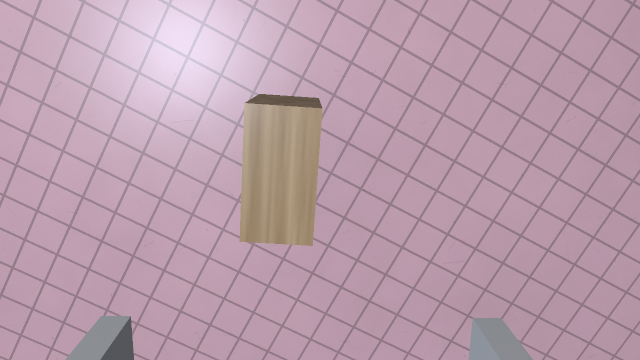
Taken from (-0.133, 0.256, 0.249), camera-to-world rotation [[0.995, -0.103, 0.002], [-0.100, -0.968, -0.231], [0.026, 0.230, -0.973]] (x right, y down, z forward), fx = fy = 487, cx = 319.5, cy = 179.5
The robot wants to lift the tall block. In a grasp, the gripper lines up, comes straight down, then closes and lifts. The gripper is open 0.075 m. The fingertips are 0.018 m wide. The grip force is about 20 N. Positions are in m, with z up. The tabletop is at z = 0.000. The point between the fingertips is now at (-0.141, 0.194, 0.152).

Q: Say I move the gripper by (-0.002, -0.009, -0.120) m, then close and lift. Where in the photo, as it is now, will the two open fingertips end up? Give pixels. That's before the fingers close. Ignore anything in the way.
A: (222, 222) and (383, 224)

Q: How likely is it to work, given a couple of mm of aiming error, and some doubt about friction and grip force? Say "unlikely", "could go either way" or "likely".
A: likely
